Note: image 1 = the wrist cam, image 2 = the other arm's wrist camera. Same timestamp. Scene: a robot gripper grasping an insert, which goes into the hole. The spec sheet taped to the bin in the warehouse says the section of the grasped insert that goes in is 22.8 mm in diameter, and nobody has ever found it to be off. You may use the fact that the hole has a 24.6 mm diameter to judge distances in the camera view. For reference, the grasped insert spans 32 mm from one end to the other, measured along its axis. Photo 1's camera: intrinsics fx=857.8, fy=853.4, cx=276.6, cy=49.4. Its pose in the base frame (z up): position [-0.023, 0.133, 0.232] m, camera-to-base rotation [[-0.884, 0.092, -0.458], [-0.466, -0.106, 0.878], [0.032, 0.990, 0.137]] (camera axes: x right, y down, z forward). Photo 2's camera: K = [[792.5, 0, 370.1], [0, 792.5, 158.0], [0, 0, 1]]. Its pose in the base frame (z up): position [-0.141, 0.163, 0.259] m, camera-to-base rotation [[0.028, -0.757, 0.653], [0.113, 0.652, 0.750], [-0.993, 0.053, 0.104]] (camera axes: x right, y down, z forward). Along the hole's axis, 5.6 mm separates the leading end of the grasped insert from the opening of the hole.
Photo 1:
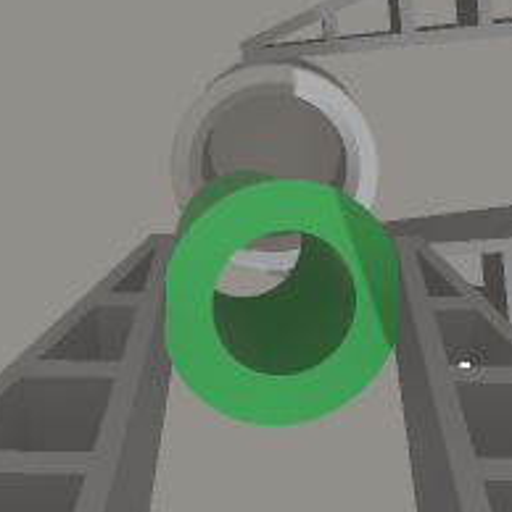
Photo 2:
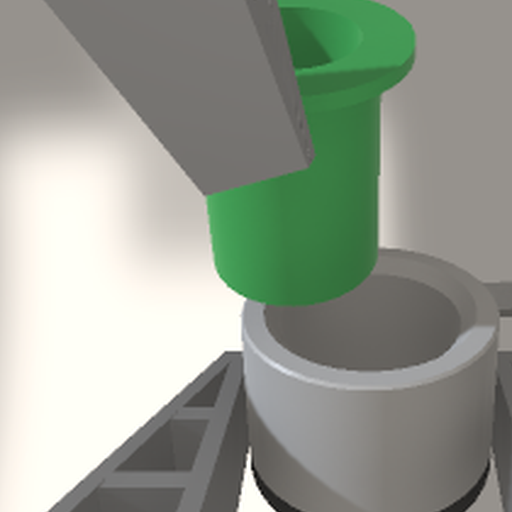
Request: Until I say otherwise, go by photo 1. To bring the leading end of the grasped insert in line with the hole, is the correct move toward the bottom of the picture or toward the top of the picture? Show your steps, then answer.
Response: Leading end at (245, 240), hole at (274, 167)
Gap along the axis ≈ 5.6 mm
Pushed straight in, it lands at (247, 231)
Its miss has a component of 63.8 px toward the bottom of the picture
Scale that way ≈ 5.92 px/mm
Offset = 63.8 / 5.92 = 10.8 mm
=> Up
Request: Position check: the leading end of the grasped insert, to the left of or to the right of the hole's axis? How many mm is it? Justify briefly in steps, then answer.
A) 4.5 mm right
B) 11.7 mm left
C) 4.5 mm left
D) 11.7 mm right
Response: Leading end at (245, 240), hole at (274, 167)
Gap along the axis ≈ 5.6 mm
Pushed straight in, it lands at (247, 231)
Its miss has a component of 27.1 px left
Scale that way ≈ 6.01 px/mm
Offset = 27.1 / 6.01 = 4.5 mm
=> C
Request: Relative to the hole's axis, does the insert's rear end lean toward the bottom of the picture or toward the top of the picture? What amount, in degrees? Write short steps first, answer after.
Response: Leading end at (245, 240)
30 mm back along its center line: (281, 297)
If it were straight, that would be at (236, 306)
The difference has a component of 7.3 px toward the top of the picture
At about 7.79 px/mm, that's 7.3 / 7.79 = 0.9 mm
Its rear end leans asin(0.9 / 30) = 2° that way, so its leading end points toward the bottom of the picture
=> Up, 2 degrees
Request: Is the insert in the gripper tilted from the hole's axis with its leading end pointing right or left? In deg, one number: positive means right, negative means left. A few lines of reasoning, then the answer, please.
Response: Leading end at (245, 240)
30 mm back along its center line: (281, 297)
If it were straight, that would be at (236, 306)
The difference has a component of 45.8 px right
At about 7.96 px/mm, that's 45.8 / 7.96 = 5.8 mm
Its rear end leans asin(5.8 / 30) = 11° that way, so its leading end points left
=> -11
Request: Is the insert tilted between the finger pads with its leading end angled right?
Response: No
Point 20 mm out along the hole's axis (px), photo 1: (273, 194)
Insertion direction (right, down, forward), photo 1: [0.00, -0.05, 1.00]
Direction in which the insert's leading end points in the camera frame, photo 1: [-0.19, -0.02, 0.98]
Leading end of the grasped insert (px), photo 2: (296, 249)
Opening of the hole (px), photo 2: (370, 306)
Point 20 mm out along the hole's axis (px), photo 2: (369, 169)
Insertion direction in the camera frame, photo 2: [0.00, 0.93, 0.36]
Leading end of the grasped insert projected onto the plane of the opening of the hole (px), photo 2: (298, 285)
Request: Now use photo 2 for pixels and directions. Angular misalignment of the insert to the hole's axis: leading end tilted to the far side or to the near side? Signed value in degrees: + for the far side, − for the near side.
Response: 11
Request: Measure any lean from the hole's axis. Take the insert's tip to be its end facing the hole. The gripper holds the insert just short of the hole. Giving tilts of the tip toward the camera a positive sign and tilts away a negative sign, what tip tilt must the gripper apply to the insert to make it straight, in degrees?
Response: +11°
